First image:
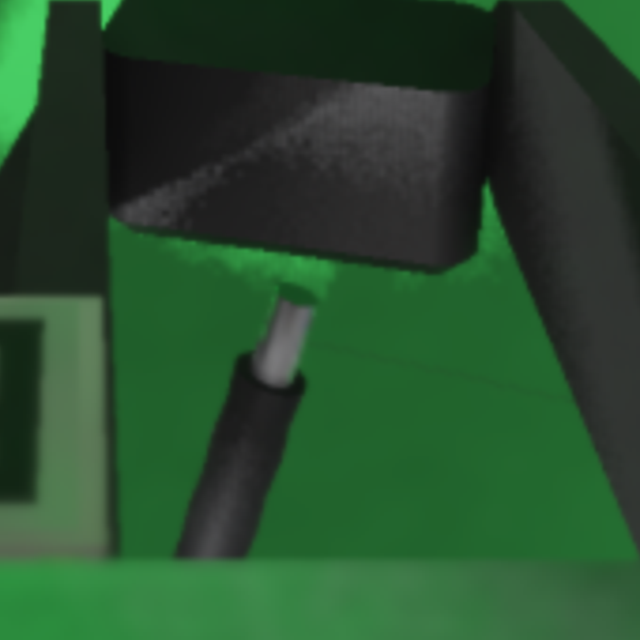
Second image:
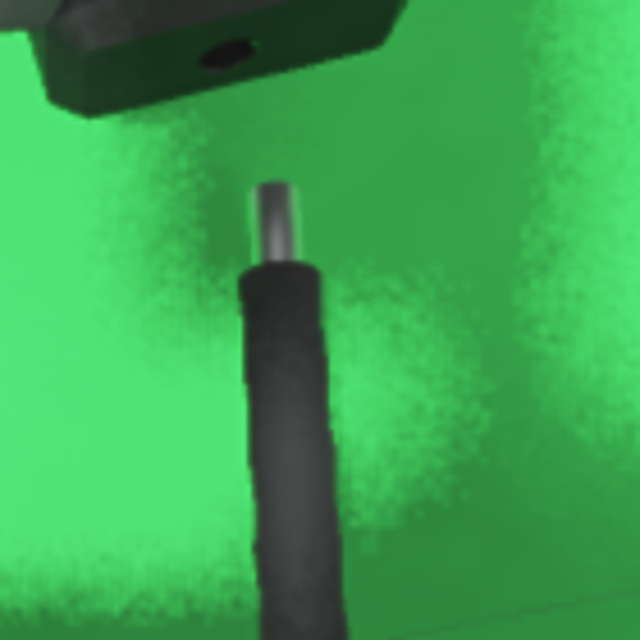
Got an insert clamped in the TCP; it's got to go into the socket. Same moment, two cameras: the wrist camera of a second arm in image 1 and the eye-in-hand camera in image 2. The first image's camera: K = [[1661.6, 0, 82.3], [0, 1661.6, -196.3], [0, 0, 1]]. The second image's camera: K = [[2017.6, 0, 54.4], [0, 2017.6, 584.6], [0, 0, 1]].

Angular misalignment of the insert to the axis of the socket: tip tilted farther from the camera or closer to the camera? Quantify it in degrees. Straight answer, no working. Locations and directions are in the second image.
Farther, 12°
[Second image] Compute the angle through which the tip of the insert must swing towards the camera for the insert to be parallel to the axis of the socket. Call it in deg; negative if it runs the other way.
12
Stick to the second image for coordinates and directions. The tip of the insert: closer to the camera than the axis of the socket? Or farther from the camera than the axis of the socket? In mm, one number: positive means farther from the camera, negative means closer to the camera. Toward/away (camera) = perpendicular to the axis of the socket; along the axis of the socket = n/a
3.8
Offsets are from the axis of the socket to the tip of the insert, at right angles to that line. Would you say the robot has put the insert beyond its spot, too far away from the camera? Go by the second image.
Yes
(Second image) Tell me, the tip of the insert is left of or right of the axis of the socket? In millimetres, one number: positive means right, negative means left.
0.1
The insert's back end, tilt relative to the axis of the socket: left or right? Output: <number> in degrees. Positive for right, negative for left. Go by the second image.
-12
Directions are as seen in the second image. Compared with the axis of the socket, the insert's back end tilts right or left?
Left
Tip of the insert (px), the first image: (297, 294)
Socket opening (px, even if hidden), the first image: (281, 210)
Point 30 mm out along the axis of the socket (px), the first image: (272, 524)
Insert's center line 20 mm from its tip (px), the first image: (228, 501)
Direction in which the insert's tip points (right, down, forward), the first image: [0.26, -0.94, -0.22]
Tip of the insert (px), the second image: (273, 193)
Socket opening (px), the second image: (227, 55)
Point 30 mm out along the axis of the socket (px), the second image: (348, 432)
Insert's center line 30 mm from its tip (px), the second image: (299, 568)
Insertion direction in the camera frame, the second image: [-0.26, -0.94, 0.22]
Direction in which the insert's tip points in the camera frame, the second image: [-0.02, -0.93, 0.37]
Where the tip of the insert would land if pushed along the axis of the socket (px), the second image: (235, 76)
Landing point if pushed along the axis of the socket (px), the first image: (300, 188)
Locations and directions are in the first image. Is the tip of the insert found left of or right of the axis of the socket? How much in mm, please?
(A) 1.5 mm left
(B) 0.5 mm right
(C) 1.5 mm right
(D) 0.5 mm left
C
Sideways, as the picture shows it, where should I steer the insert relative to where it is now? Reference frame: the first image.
Further left
